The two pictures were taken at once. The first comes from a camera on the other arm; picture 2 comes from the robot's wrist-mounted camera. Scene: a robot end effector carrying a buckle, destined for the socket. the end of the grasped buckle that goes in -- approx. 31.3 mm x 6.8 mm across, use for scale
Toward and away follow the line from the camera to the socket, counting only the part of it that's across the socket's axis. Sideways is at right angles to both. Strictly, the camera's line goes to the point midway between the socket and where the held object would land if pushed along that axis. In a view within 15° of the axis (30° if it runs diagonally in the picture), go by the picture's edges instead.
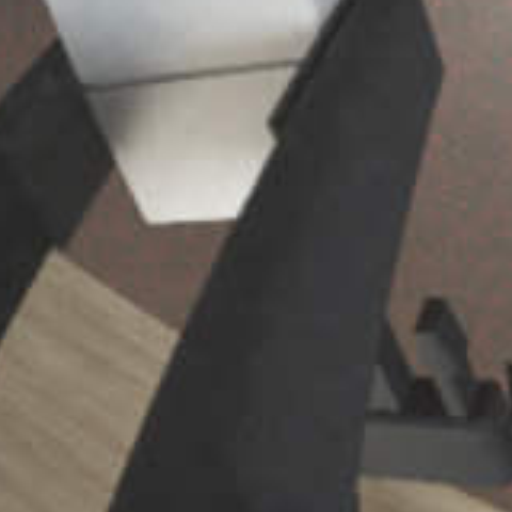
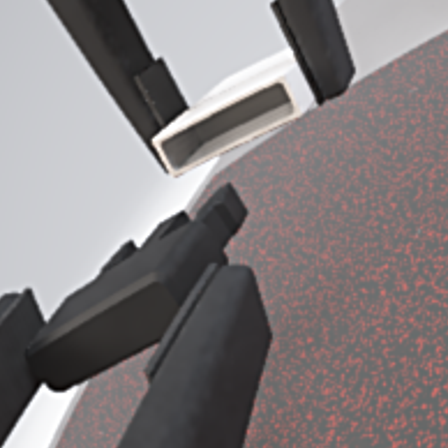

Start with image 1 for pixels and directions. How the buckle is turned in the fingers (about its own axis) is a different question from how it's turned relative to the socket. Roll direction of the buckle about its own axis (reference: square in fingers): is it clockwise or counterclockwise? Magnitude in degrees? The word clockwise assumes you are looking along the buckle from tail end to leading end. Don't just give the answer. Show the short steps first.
Across its leading end, its midline runs from (270, 307) to (439, 315)
Square in the fingers, that would run from (262, 330) to (443, 290)
So it's rolled about 19° counterclockwise
=> 19° counterclockwise
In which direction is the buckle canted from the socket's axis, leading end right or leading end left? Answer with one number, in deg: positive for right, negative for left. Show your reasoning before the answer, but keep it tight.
Leading end at (350, 311)
30 mm back along its center line: (415, 444)
If it were straight, that would be at (420, 446)
The difference has a component of 3.2 px left
At about 6.05 px/mm, that's 3.2 / 6.05 = 0.5 mm
Its tail end leans asin(0.5 / 30) = 1° that way, so its leading end points right
=> 1
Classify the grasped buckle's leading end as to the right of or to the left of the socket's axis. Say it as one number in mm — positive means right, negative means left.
2.7
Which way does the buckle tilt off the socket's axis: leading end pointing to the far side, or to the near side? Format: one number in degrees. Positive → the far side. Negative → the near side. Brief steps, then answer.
Leading end at (350, 311)
30 mm back along its center line: (415, 444)
If it were straight, that would be at (420, 446)
The difference has a component of 4.6 px to the far side
At about 4.52 px/mm, that's 4.6 / 4.52 = 1.0 mm
Its tail end leans asin(1.0 / 30) = 2° that way, so its leading end points to the near side
=> -2
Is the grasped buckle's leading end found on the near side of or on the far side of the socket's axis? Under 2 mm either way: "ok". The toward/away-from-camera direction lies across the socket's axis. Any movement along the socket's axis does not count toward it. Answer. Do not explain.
far side
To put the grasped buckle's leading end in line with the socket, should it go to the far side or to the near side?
near side
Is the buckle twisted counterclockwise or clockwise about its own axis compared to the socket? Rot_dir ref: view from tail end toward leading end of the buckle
counterclockwise
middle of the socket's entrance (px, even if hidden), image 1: (273, 190)
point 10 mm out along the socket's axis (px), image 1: (302, 255)
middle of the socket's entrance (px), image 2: (224, 127)
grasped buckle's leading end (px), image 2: (182, 229)
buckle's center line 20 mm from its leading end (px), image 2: (137, 288)
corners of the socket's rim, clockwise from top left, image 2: (158, 143), (281, 79), (297, 112), (174, 172)
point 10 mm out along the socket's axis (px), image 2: (207, 144)
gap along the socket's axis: 28.1 mm
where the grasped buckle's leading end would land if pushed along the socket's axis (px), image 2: (230, 170)
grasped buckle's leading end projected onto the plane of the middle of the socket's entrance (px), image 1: (277, 147)
